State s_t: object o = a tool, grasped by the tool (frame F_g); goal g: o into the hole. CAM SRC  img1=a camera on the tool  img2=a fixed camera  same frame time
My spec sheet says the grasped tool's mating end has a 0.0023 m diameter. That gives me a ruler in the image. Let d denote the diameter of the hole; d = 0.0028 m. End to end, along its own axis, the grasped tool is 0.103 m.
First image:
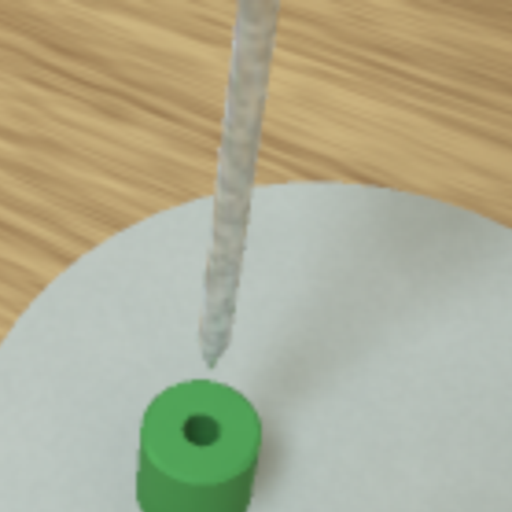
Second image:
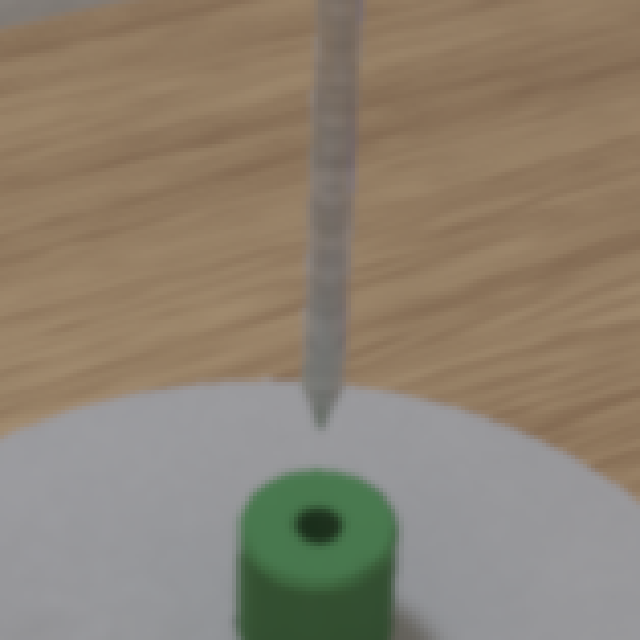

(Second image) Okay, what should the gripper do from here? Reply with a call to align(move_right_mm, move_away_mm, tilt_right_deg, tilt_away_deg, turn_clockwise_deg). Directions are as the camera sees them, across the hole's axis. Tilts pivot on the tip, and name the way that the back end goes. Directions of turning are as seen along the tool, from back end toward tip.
align(0.1, 0.0, 0, 0, 0)

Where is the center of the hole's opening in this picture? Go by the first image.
(201, 428)

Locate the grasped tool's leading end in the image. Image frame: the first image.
(210, 367)

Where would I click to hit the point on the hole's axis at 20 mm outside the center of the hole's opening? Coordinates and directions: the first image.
(224, 258)

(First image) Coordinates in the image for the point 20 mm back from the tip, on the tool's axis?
(235, 177)

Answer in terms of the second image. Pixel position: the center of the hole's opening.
(319, 524)

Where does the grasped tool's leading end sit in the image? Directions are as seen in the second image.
(321, 428)

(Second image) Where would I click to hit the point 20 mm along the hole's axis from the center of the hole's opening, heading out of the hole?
(329, 274)

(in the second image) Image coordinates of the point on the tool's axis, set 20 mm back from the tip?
(332, 166)

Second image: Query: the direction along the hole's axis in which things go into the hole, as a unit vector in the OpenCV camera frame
[-0.09, 0.70, 0.71]

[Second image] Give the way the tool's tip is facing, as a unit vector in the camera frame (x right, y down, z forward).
[-0.09, 0.70, 0.71]

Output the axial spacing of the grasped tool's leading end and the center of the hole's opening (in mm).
7.9

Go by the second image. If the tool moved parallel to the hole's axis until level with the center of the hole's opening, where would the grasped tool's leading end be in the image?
(317, 523)

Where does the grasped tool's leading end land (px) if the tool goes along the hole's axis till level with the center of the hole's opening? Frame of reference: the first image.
(201, 430)

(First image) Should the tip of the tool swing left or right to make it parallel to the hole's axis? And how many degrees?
0 degrees
